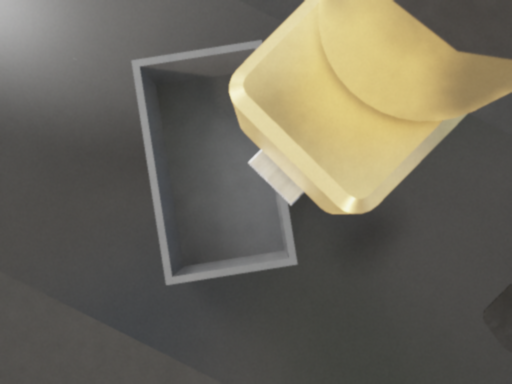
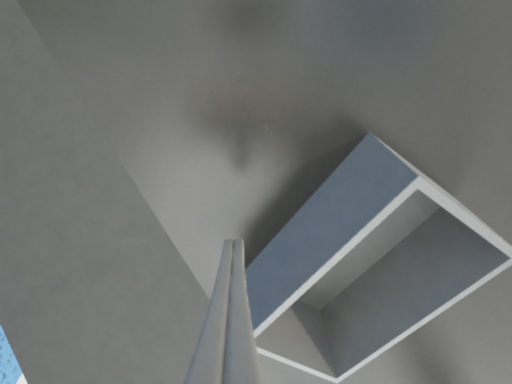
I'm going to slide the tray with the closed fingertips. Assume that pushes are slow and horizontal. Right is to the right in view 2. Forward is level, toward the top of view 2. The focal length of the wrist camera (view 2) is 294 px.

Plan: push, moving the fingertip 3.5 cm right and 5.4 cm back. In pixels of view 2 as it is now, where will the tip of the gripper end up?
(301, 320)

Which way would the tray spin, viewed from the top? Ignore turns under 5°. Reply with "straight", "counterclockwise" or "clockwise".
counterclockwise

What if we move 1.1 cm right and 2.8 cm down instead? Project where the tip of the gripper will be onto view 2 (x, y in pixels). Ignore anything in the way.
(255, 212)

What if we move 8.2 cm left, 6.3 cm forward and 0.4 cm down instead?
(4, 108)
